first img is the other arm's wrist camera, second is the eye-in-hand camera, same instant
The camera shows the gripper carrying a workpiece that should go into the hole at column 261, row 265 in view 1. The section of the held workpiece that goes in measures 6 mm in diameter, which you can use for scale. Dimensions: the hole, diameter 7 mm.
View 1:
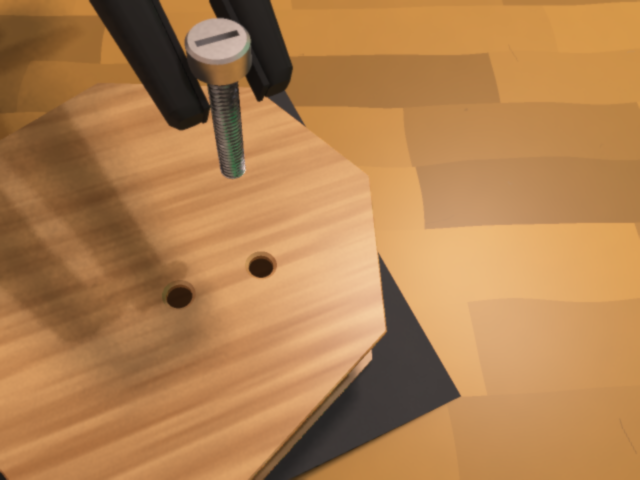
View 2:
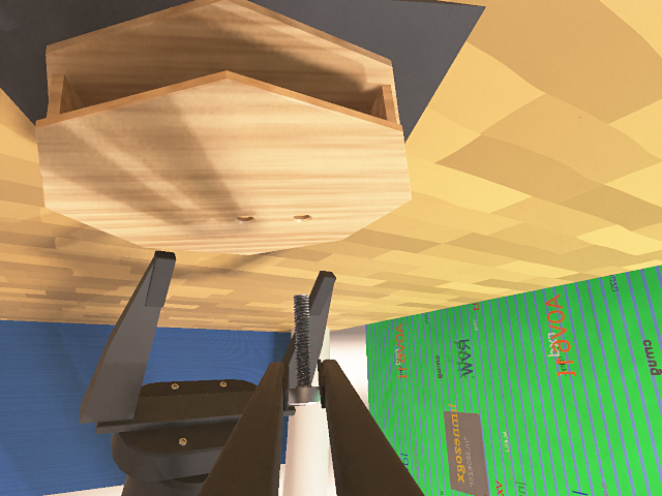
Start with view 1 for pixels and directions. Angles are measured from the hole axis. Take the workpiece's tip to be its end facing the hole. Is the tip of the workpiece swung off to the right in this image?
Yes.
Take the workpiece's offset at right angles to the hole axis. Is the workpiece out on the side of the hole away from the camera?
Yes
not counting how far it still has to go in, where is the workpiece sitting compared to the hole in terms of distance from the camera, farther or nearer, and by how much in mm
farther, 7 mm
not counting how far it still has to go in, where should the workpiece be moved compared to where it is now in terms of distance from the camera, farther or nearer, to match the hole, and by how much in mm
nearer, 7 mm
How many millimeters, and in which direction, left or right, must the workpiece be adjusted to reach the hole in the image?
6 mm, right
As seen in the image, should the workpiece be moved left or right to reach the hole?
Right
